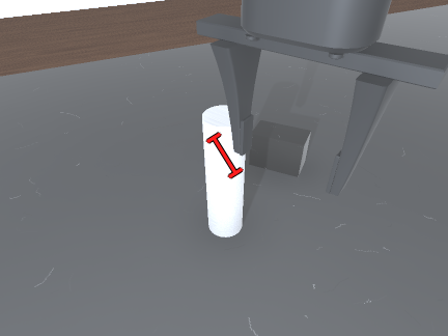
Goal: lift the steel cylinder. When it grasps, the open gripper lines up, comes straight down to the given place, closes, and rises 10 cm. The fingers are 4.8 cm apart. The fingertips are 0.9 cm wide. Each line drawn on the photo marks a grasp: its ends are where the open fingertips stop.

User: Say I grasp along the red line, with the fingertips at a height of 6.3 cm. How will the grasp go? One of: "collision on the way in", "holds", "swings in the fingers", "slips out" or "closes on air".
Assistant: collision on the way in
